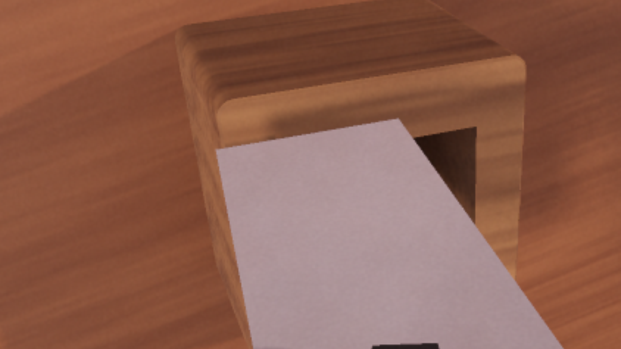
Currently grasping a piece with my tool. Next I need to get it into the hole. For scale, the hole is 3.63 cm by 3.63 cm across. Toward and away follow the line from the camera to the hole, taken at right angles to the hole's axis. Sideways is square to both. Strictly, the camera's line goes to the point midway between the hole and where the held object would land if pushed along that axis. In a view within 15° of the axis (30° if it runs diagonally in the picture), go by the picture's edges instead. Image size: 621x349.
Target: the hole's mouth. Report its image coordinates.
(404, 213)
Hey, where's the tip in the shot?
(320, 213)
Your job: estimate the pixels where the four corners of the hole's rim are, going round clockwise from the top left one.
(322, 154), (476, 126), (474, 263), (335, 295)
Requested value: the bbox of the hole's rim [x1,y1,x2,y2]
[322, 126, 476, 295]
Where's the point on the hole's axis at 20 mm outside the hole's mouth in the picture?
(437, 253)
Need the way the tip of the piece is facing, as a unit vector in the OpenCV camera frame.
[-0.26, -0.53, 0.81]
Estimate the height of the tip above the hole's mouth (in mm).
16.7 mm
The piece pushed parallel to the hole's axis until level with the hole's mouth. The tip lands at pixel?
(298, 180)
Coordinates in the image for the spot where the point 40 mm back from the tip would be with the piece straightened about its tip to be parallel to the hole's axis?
(387, 318)
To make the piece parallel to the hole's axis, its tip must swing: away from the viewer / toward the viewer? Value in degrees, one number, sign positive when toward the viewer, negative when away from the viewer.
+4
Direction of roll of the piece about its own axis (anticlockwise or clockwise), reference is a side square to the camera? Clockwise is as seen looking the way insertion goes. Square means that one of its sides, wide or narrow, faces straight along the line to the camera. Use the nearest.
clockwise
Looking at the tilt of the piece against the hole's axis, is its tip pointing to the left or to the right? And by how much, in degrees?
right, 5 degrees
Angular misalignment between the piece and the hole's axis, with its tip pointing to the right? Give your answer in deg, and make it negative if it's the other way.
+5
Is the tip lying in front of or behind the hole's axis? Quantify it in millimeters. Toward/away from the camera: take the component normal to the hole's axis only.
in front, 23.0 mm
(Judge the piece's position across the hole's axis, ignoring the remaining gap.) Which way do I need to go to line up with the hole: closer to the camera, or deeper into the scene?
Deeper into the scene.
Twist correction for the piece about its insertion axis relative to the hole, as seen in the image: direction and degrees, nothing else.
clockwise 2°
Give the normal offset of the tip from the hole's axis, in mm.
27.3 mm
